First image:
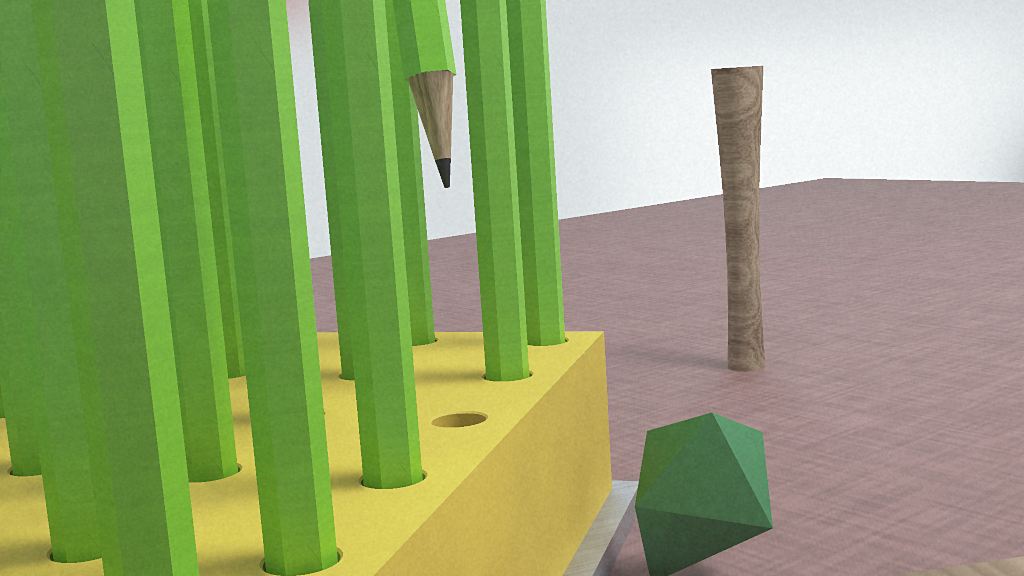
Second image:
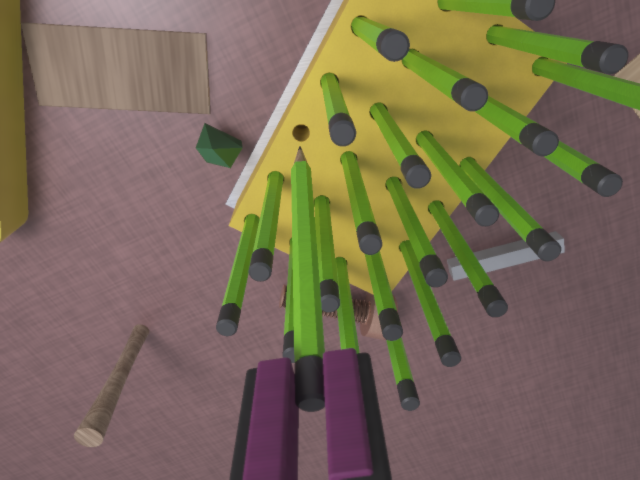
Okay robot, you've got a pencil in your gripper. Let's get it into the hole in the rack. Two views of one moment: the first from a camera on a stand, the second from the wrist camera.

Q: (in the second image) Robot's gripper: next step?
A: Tilt the pencil's rear end 14° toward the top of the picture, pivoting on its leading end. Shift the pencil 4.7 mm toward the bottom of the picture. Then slide it straight in.
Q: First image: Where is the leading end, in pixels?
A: (447, 187)
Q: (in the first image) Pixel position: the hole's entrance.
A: (458, 419)
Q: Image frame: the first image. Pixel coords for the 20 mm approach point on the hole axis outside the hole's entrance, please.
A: (450, 315)
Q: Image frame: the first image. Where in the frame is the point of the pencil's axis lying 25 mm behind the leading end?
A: (426, 51)
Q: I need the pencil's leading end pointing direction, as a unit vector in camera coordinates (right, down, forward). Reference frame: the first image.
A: [0.15, 0.99, -0.06]
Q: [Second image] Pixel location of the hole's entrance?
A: (301, 133)
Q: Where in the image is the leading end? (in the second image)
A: (300, 146)
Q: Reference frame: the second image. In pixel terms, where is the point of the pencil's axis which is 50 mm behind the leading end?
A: (302, 206)
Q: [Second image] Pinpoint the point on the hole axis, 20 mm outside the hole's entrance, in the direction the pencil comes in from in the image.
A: (300, 142)
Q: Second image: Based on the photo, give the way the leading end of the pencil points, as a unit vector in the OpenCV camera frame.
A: [-0.06, -0.67, 0.74]
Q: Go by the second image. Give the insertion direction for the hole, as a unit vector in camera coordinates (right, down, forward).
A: [-0.03, -0.47, 0.88]
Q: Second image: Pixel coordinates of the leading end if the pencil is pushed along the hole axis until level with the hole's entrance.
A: (300, 125)
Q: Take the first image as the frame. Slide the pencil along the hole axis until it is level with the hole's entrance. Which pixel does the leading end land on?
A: (464, 425)
